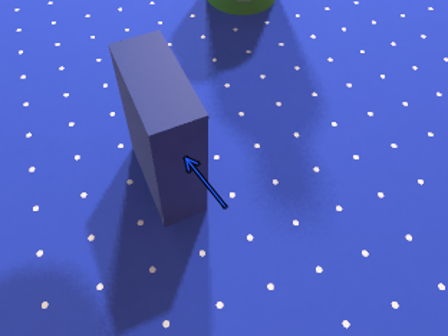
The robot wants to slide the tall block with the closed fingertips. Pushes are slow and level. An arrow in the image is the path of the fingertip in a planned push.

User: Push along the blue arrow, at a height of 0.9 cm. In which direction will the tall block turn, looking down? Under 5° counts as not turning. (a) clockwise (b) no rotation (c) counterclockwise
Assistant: b
